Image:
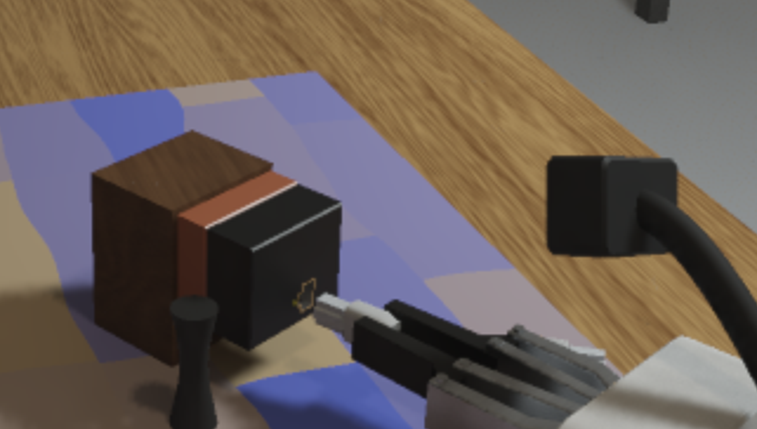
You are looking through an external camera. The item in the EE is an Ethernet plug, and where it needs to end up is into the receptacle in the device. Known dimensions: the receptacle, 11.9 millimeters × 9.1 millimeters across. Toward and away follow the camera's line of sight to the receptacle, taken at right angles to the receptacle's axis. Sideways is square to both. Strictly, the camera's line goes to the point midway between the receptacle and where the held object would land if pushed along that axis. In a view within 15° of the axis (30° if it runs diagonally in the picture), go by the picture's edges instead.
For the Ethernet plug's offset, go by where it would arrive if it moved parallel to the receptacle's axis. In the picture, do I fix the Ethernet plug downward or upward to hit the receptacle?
Fix it upward in the picture.
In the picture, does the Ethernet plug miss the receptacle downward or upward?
It misses downward in the picture.
